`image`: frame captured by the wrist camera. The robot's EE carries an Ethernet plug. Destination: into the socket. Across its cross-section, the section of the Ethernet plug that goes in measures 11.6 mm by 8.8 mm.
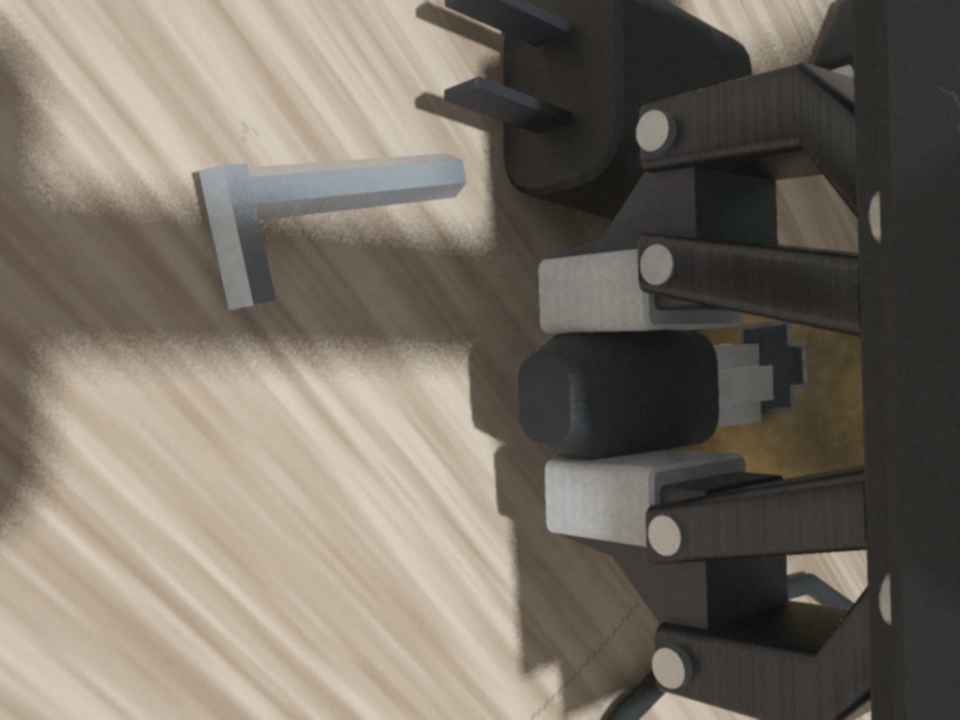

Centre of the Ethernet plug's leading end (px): [741, 382]
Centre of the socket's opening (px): [766, 367]
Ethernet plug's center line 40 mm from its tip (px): [560, 397]
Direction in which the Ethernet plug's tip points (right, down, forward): [0.74, -0.03, 0.67]
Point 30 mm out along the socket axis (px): [647, 357]
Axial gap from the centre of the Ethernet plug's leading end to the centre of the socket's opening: 1.8 mm
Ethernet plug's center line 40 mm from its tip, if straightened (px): [570, 371]
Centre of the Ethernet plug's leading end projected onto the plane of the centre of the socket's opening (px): [747, 382]
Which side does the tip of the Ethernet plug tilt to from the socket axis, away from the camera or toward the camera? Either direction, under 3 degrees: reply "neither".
neither
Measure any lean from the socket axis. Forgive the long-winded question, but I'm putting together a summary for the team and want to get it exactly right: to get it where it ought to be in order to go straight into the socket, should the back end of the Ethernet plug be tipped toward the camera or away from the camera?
Toward
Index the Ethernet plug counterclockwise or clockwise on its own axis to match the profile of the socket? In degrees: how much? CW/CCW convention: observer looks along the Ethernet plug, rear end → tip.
Counterclockwise, 4 degrees
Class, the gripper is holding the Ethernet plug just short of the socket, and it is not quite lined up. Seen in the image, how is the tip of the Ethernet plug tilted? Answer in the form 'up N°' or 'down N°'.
up 5°
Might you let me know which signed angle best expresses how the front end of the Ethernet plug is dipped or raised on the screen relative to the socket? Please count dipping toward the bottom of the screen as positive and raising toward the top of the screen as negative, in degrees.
-5°
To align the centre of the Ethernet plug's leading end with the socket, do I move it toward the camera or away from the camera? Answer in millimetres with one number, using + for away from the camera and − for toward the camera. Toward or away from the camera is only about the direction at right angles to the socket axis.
-3.0
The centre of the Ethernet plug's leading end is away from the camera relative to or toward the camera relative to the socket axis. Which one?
Away
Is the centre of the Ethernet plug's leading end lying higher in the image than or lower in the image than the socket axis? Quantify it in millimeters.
Lower, 2.5 mm
